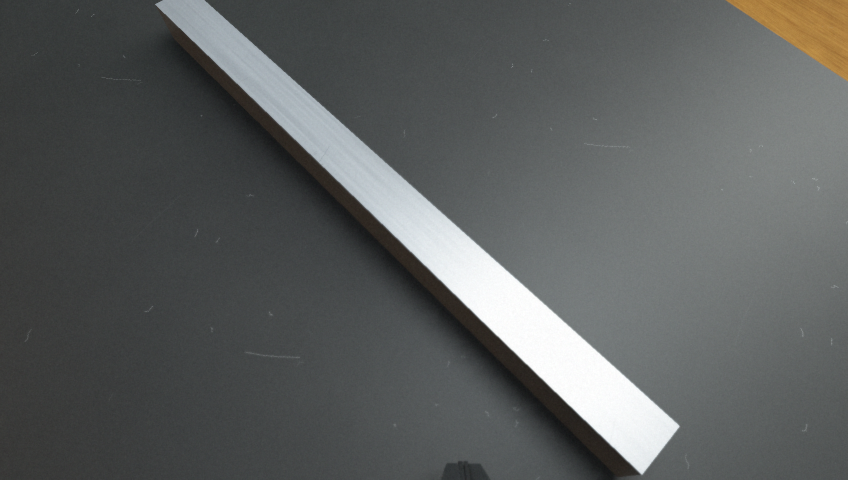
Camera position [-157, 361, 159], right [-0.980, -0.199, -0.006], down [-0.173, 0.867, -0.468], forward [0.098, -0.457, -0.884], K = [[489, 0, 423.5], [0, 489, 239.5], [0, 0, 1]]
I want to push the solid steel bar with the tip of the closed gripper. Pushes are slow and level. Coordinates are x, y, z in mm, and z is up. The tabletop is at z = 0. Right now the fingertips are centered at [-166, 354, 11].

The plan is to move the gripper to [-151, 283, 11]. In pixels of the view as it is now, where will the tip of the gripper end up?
[454, 241]

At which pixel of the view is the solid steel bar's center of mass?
[358, 179]

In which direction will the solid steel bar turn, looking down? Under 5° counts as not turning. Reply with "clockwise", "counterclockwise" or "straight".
counterclockwise

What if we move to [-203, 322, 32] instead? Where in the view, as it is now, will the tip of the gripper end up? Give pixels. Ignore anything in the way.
[631, 370]
